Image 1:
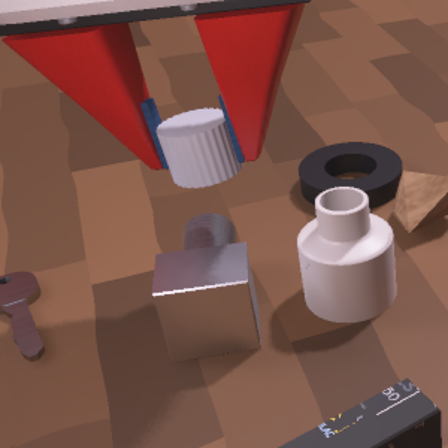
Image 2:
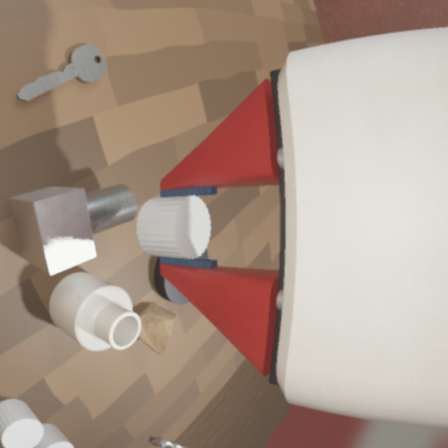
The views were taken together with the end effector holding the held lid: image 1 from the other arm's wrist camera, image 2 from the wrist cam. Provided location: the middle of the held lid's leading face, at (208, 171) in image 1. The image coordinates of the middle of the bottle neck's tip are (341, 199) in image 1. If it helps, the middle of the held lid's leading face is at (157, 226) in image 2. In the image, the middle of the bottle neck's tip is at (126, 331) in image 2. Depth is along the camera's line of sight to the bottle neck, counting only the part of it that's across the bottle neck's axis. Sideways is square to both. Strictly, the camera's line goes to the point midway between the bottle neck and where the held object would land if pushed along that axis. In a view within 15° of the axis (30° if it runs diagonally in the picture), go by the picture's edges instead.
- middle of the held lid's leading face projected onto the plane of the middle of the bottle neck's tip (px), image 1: (211, 185)

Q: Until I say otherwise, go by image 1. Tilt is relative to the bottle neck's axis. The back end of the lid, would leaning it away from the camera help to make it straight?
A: No

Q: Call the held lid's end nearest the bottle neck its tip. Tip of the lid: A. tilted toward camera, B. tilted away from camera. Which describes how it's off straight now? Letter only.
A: A

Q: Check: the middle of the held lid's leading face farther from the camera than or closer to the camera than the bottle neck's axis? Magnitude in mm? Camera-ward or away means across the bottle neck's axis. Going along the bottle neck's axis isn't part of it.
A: 19 mm farther

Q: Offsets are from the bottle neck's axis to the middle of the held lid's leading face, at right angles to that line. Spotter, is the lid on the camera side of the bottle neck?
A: No
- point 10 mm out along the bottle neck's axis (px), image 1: (338, 172)

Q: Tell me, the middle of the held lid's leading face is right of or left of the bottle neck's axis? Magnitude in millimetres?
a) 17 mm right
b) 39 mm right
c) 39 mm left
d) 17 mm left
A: c

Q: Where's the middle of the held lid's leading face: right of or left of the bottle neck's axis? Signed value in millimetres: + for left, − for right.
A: +39
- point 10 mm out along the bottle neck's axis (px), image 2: (142, 340)

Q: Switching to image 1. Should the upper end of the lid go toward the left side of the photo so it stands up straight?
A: No
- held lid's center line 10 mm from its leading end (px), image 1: (199, 143)
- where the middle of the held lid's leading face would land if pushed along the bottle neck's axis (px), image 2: (147, 225)
